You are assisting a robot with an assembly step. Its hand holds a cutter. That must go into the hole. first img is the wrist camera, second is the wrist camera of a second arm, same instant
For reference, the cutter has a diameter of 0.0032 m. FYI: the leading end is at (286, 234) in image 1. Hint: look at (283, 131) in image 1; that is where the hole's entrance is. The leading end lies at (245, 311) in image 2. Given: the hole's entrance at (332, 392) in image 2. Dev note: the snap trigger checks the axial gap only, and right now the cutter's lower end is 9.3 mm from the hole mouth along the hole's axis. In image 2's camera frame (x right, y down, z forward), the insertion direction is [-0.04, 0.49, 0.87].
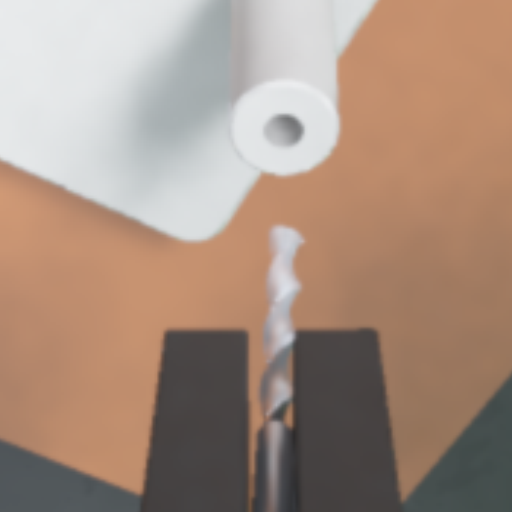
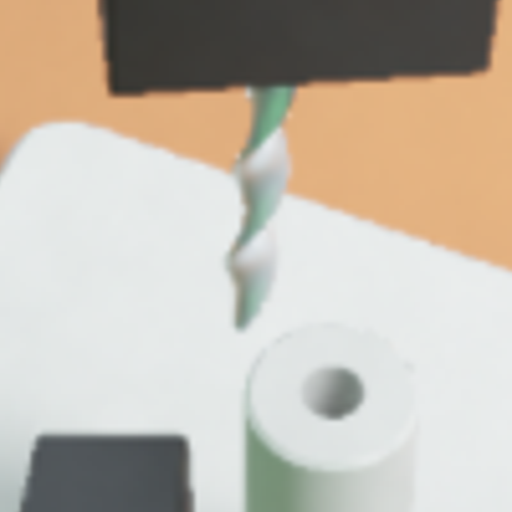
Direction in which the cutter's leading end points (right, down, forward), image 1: [0.04, -0.63, 0.77]
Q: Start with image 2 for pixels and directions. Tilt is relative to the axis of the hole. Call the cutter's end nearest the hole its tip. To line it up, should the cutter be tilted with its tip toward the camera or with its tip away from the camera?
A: Tilt it 2° with its tip away from the camera.
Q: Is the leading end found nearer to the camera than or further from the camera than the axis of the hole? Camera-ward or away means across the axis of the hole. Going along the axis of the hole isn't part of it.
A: Nearer
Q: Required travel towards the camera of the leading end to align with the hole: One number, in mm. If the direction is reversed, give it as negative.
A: -1
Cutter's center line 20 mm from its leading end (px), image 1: (279, 360)
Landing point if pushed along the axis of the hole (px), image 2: (245, 402)
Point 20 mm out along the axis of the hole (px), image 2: (340, 186)
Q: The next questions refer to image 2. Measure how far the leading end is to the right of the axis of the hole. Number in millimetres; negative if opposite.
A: -5
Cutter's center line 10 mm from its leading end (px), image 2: (256, 198)
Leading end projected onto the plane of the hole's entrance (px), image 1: (285, 177)
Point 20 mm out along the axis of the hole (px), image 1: (284, 257)
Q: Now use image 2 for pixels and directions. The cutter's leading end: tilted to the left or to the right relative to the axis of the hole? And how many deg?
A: 3° left
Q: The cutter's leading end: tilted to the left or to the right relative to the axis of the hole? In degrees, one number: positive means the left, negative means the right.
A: 3
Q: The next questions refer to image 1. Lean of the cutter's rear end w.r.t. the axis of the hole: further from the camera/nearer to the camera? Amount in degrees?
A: 4° nearer
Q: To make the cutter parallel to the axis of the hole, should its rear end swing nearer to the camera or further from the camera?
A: Further
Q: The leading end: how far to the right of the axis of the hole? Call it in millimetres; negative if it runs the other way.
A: 0
